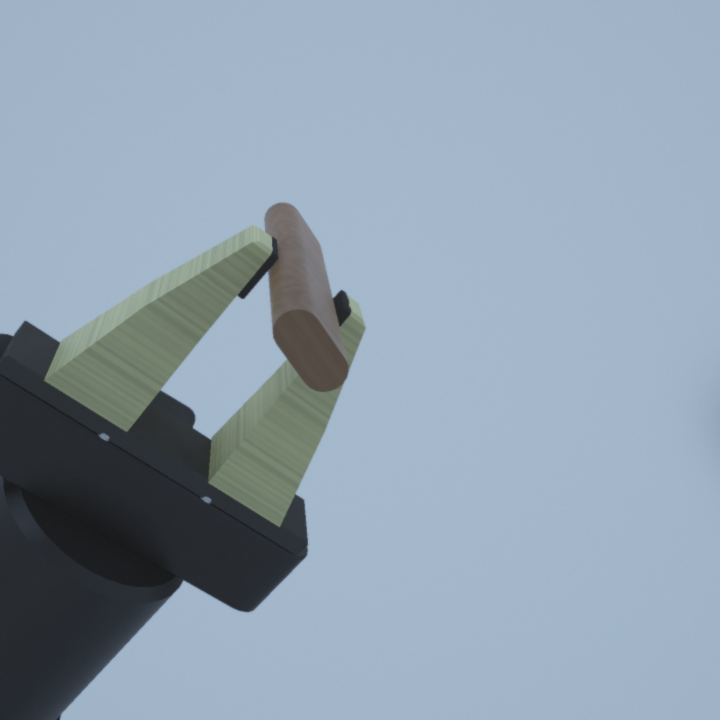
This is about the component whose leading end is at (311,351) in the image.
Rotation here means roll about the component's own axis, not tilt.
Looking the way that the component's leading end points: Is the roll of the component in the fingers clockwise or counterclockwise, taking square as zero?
counterclockwise

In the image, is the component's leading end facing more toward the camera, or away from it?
toward
